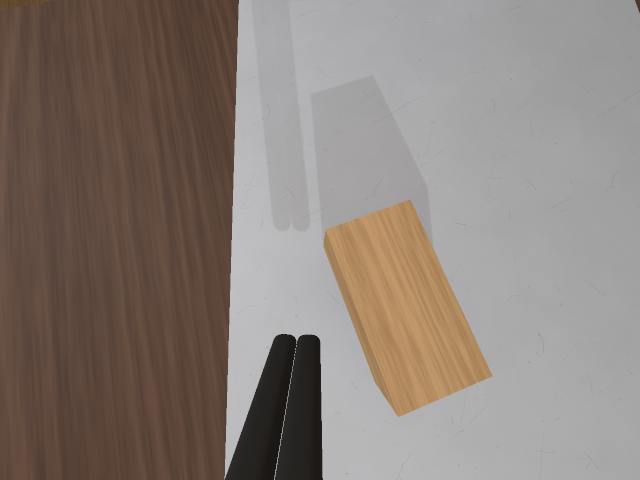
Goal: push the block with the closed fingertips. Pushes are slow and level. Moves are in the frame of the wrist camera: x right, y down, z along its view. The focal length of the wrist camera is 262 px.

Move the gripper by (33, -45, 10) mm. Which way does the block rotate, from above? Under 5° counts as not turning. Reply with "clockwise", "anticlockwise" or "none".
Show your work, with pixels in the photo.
The push goes from (297, 340) to (354, 258).
In the photo, it goes mostly up.
The center of mass is at (391, 298).
The push's line passes left of the center of mass.
Pushing up, left of the center of mass, turns it clockwise.
Answer: clockwise

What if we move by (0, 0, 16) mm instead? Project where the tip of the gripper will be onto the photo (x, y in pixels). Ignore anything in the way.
(299, 331)

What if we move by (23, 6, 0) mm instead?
(338, 352)
